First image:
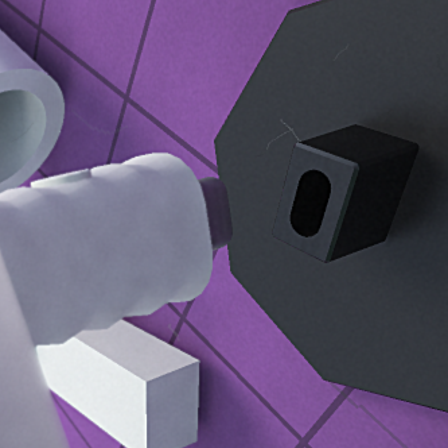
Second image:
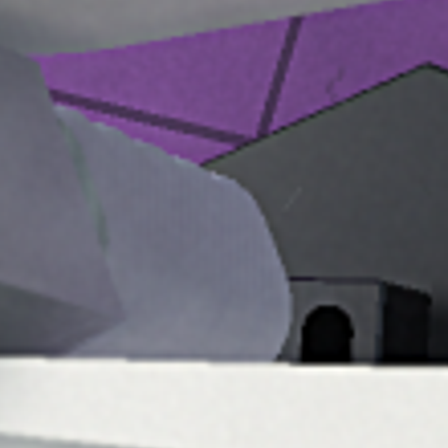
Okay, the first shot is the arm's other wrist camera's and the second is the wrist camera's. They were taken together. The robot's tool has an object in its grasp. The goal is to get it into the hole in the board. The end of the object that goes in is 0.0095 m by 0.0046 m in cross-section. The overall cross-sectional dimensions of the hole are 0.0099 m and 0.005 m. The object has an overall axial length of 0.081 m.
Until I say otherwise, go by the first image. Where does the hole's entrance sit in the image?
[309, 204]
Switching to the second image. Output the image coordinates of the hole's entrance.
[325, 358]
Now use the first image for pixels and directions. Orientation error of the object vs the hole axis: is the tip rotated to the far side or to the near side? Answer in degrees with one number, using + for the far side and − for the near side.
+3
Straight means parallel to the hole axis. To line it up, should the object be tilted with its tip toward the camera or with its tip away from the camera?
Tilt it 3° with its tip toward the camera.
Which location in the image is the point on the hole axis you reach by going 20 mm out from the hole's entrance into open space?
[193, 244]
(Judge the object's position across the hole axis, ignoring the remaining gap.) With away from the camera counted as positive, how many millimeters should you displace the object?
1 mm
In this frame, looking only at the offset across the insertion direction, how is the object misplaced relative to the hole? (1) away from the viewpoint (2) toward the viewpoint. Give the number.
2
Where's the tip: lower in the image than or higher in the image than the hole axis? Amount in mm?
Higher, 3 mm
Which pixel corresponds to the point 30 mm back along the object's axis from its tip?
[23, 269]
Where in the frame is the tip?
[216, 211]
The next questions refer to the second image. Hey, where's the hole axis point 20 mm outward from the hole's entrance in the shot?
[222, 339]
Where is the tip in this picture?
[236, 307]
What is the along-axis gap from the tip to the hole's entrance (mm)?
16 mm
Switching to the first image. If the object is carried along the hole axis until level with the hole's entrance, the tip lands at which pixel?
[308, 180]
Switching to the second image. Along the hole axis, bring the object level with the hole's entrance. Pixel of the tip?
[316, 324]
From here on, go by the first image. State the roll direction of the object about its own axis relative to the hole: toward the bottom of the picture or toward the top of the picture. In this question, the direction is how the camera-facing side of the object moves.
Up
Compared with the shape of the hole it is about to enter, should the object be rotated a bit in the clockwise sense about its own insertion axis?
Yes
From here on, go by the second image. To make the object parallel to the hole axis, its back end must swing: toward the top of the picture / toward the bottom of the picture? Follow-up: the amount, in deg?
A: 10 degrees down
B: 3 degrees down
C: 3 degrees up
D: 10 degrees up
B
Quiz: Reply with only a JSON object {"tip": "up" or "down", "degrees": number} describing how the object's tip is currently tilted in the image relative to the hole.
{"tip": "down", "degrees": 3}
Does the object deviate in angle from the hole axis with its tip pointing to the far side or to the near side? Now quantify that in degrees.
Far side, 1 degree
